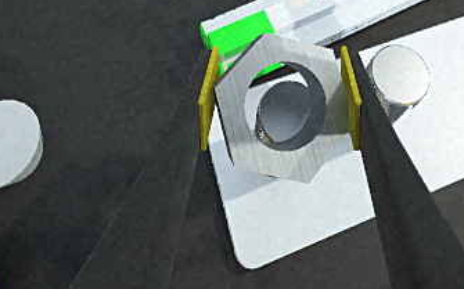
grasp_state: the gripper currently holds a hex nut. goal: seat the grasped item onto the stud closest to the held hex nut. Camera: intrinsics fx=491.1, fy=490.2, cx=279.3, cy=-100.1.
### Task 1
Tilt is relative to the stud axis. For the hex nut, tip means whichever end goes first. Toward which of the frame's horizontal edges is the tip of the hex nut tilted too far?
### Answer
Toward the top edge

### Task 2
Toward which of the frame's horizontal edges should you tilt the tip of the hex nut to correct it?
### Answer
Toward the bottom edge

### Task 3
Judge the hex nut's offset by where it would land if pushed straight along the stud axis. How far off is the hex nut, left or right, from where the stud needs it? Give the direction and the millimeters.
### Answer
4.3 mm left

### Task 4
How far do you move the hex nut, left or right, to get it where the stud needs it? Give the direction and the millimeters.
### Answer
4.3 mm right

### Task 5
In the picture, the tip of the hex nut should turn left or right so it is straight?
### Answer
right

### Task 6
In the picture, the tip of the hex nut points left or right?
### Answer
left
